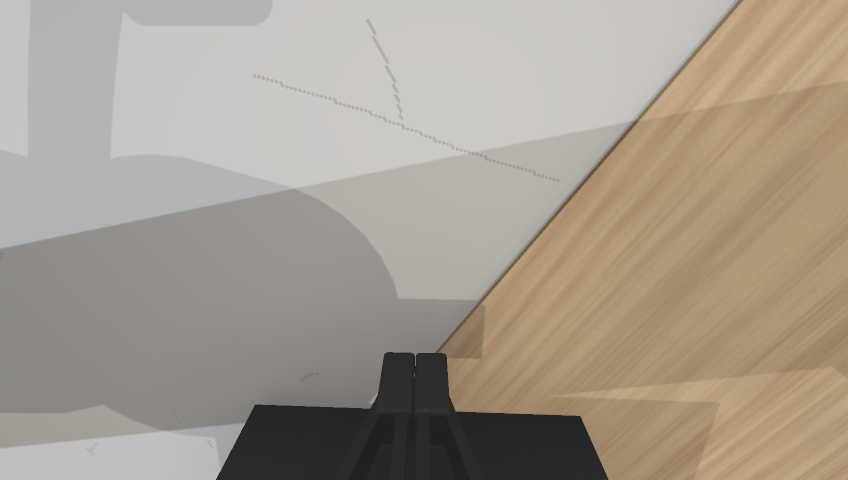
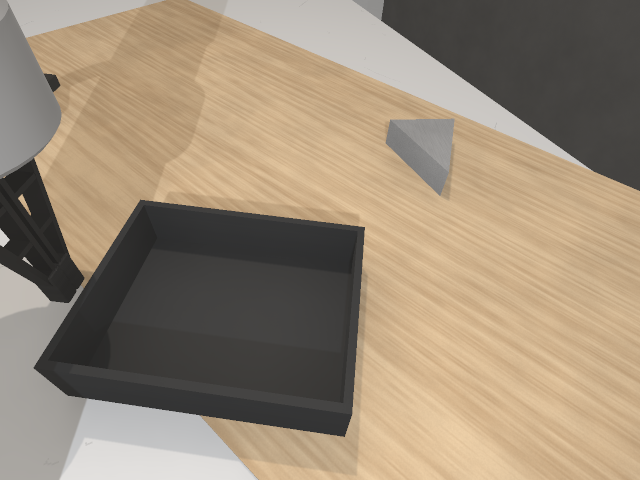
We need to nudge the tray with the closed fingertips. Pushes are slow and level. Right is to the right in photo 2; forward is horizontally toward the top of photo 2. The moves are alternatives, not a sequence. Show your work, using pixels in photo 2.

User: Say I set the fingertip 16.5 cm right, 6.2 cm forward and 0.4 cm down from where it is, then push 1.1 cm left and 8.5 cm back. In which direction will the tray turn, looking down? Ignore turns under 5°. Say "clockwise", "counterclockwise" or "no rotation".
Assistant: Center of mass: [231, 309]
Path: [357, 222] to [347, 336]
Looking along the push, its line passes 6.4 cm left of the center of mass.
Pushing on the left turns it clockwise.
Answer: clockwise

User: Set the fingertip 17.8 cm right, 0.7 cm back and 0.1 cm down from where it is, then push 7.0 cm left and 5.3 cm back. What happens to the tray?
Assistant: Center of mass: [231, 309]
Path: [387, 309] to [251, 404]
Looking along the push, its line passes 5.0 cm left of the center of mass.
Pushing on the left turns it clockwise.
Answer: It slides, and turns clockwise by about 30° (seen from above).

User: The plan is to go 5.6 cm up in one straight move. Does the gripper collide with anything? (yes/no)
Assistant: Path of the gripper's tip: [68, 289] to [12, 217]
Height above the table: 1.1 cm to 6.7 cm
Nothing is in the way.
Answer: no

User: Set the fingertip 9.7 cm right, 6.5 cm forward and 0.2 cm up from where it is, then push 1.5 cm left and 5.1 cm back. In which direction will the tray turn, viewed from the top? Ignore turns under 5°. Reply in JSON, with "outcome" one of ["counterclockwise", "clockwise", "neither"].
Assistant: Center of mass: [231, 309]
Path: [255, 210] to [220, 271]
Looking along the push, its line passes 1.6 cm right of the center of mass.
Pushing on the right turns it counterclockwise.
Answer: {"outcome": "counterclockwise"}

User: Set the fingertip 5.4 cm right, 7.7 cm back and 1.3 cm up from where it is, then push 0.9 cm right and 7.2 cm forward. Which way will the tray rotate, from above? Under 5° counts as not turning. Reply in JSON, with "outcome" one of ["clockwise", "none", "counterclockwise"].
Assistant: Center of mass: [231, 309]
Path: [108, 433] to [174, 286]
Looking along the push, its line passes 2.9 cm left of the center of mass.
Pushing on the left turns it clockwise.
Answer: {"outcome": "clockwise"}
